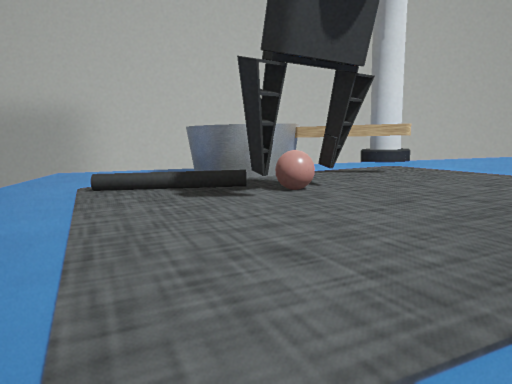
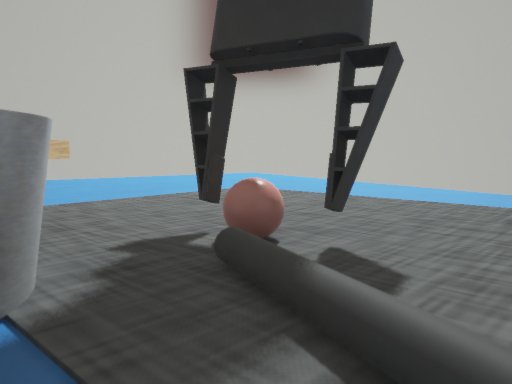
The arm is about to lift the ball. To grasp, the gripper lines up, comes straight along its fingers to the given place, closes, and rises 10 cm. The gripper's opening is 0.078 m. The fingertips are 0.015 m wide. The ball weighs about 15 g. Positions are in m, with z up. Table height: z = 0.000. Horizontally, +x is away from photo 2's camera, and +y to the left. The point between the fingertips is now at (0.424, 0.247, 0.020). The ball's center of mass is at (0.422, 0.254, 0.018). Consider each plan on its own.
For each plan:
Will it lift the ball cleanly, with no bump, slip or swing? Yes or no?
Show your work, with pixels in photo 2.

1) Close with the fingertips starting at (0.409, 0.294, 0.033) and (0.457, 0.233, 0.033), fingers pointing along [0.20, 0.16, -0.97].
Open fingertips: (182, 185) and (285, 179)
Their height above the table: 0.033 m
Way in: clear.
The fingers overlap it by 0.005 m from their tips.
They meet a corner or a slope.
That's too steep for friction to hold.
Answer: No

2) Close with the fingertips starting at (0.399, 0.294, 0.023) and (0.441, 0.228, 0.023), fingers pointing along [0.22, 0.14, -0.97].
Open fingertips: (179, 206) and (295, 197)
Their height above the table: 0.023 m
Way in: clear.
The fingers overlap it by 0.014 m from their tips.
Width at the pads: 0.034 m
Once gripped, the pads press on it about 10° from head-on.
Weight: about 15 g
Center of mass: (253, 208)
The pads can hold that.
Answer: Yes

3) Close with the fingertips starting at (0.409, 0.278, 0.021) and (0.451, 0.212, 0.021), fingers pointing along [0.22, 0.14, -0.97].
Open fingertips: (210, 207) and (317, 198)
Their height above the table: 0.021 m
Way in: clear.
The fingers overlap it by 0.016 m from their tips.
Width at the pads: 0.035 m
Once gripped, the pads press on it about 10° from head-on.
Weight: about 15 g
Center of mass: (253, 208)
The pads can hold that.
Answer: Yes

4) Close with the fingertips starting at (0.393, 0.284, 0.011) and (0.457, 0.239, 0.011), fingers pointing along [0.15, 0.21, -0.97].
Open fingertips: (197, 229) and (276, 211)
Their height above the table: 0.011 m
Way in: clear.
The fingers overlap it by 0.027 m from their tips.
Width at the pads: 0.036 m
Once gripped, the pads press on it head-on.
Weight: about 15 g
Center of mass: (253, 208)
The pads can hold that.
Answer: Yes

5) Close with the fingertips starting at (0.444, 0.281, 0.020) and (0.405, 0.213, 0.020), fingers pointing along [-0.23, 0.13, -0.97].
Open fingertips: (212, 201) and (328, 209)
Their height above the table: 0.020 m
Way in: clear.
The fingers overlap it by 0.015 m from their tips.
Width at the pads: 0.035 m
Once gripped, the pads press on it about 10° from head-on.
Weight: about 15 g
Center of mass: (253, 208)
The pads can hold that.
Answer: Yes
